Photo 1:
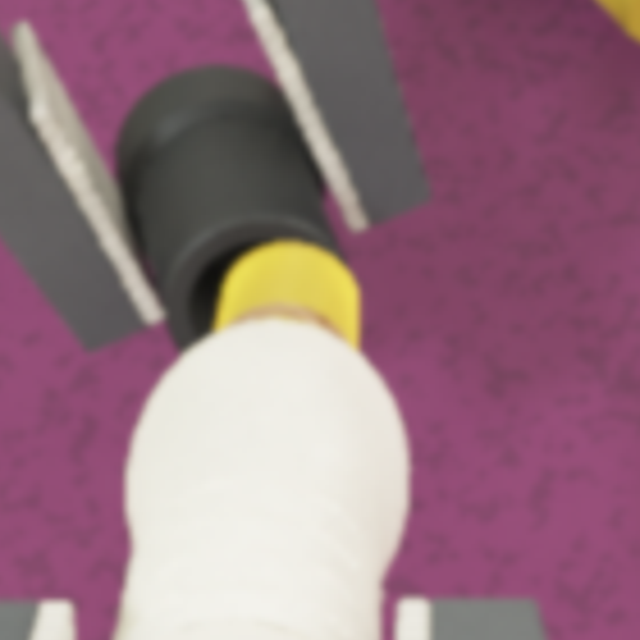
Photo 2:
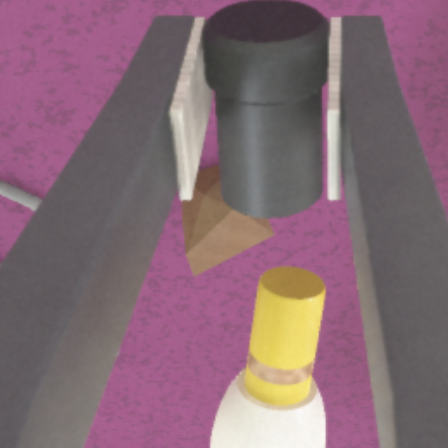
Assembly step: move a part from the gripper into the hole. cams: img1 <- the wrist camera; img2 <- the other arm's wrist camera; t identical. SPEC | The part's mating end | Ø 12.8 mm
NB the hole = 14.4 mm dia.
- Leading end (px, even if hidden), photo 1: (291, 305)
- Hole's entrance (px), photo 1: (259, 303)
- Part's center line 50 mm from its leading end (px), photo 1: (258, 564)
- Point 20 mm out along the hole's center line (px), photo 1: (290, 406)
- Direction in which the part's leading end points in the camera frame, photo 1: [-0.01, -0.49, 0.87]
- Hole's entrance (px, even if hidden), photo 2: (272, 189)
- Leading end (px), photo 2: (292, 282)
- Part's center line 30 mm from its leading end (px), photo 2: (271, 419)
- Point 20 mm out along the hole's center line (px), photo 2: (275, 275)
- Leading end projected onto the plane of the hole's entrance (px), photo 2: (290, 212)
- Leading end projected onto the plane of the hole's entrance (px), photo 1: (265, 228)

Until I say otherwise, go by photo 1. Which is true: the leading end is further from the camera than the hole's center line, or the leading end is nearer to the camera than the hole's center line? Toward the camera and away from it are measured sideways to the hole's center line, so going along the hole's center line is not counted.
Nearer

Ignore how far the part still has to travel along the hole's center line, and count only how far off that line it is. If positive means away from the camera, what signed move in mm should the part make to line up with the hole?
+8 mm

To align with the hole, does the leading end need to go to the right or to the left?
Left

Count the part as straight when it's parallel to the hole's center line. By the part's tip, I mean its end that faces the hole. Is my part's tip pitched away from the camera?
Yes.

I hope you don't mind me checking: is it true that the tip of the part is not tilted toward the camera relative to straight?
Yes

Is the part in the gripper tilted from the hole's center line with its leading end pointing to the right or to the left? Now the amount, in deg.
Right, 10°
